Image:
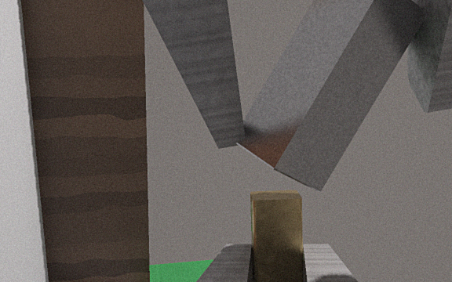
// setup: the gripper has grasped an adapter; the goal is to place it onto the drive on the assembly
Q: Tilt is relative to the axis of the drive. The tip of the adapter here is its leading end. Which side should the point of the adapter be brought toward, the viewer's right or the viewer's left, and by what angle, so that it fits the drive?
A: The viewer's right, 31.6°
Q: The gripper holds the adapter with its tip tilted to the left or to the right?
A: The tip is tilted to the left.
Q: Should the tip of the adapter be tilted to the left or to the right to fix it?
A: The tip should be tilted to the right.
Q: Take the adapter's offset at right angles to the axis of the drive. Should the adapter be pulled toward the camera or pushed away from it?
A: pushed
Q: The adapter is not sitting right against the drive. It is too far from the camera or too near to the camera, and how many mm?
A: Too near to the camera, by 4 mm.
